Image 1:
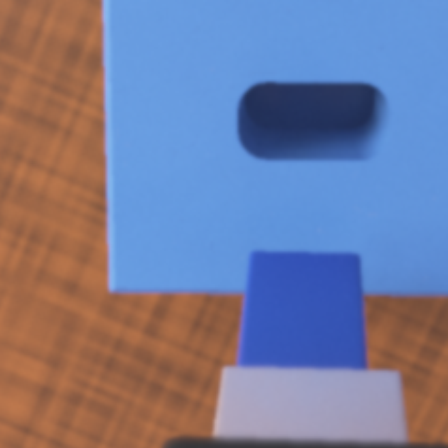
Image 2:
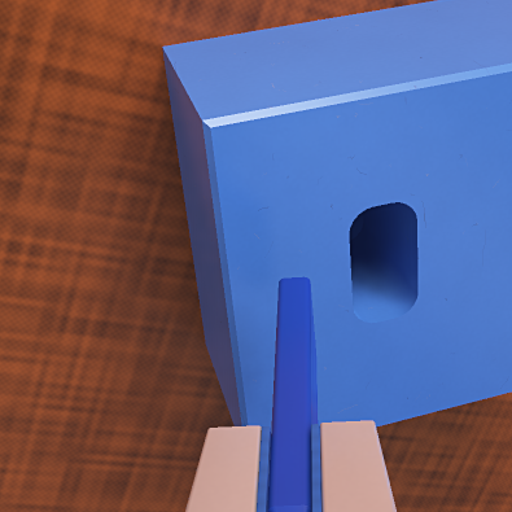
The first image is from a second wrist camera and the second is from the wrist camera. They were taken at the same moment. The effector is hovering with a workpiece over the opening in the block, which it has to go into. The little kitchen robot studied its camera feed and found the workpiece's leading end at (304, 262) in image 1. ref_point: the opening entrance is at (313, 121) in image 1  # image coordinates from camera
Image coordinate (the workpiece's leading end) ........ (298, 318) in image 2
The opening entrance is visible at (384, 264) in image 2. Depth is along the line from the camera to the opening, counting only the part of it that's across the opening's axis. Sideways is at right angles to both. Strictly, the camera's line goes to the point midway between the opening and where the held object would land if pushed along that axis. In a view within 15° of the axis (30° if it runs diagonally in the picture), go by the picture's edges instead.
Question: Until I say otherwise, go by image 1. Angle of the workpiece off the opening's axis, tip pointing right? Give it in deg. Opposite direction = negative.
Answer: 2

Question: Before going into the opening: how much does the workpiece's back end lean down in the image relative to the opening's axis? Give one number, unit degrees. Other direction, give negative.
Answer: 17

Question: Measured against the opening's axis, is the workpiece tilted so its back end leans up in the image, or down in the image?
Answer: down

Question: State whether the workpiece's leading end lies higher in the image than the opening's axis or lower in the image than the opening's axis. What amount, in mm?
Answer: 19 mm lower

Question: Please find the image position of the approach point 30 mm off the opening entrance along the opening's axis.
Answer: (319, 162)

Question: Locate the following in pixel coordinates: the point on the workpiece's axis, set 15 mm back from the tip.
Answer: (303, 326)

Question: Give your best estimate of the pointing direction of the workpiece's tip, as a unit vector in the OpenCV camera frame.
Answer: [0.04, -0.45, 0.89]

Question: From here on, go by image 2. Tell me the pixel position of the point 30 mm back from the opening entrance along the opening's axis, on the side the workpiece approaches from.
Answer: (460, 367)

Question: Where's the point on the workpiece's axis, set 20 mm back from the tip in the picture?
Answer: (297, 400)

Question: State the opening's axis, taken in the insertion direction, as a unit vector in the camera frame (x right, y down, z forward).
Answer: [-0.26, -0.43, 0.86]

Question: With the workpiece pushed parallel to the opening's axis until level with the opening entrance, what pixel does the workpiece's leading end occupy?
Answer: (279, 281)

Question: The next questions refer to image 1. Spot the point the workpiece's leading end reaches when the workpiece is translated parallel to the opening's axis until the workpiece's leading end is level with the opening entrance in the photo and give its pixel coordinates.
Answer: (303, 240)
